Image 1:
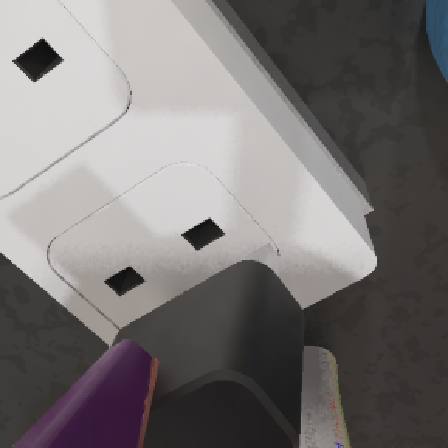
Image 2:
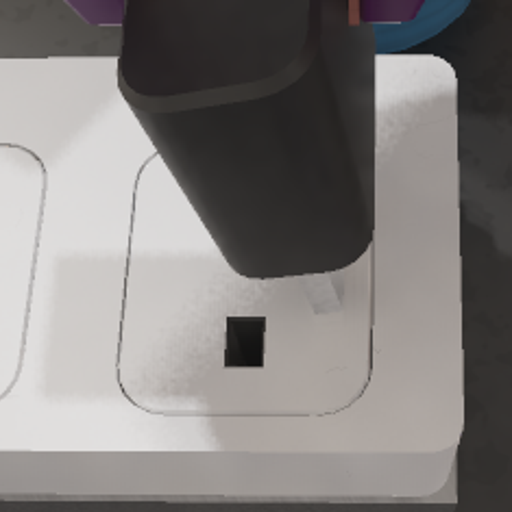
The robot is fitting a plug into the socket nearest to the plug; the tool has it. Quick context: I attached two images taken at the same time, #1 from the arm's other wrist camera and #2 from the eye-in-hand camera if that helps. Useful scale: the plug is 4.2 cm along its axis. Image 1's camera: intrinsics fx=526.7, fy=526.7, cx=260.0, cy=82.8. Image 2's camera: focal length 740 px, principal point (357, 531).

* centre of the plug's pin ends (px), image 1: (221, 278)
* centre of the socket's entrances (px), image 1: (163, 258)
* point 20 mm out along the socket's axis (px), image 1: (144, 336)
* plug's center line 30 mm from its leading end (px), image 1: (189, 391)
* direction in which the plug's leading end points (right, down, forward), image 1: [0.11, -0.26, 0.96]
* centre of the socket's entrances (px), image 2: (248, 271)
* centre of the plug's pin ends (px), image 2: (332, 226)
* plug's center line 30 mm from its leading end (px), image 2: (265, 45)
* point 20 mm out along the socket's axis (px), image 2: (220, 170)
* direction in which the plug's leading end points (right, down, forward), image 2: [0.20, 0.24, 0.95]
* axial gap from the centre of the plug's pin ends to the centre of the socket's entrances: 0.4 mm
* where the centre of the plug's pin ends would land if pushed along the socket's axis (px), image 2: (332, 228)
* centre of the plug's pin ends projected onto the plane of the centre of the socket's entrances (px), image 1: (222, 277)
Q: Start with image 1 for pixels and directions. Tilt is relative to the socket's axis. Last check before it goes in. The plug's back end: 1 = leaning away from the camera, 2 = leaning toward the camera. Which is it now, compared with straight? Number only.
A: 2
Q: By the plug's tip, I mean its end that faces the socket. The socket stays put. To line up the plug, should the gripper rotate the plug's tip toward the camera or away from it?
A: Rotate the tip 7° toward the camera.
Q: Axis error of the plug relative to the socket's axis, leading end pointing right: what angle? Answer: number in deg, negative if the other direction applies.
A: 7
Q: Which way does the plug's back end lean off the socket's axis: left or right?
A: left
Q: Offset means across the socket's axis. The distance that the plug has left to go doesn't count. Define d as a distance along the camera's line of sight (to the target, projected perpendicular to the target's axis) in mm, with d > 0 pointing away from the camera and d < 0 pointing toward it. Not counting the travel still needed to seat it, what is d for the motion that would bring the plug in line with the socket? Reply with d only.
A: -3.0
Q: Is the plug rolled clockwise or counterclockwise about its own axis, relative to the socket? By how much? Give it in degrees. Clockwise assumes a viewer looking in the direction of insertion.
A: 0 degrees
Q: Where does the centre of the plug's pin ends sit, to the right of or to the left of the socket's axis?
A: right
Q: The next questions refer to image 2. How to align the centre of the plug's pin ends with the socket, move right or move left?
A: left
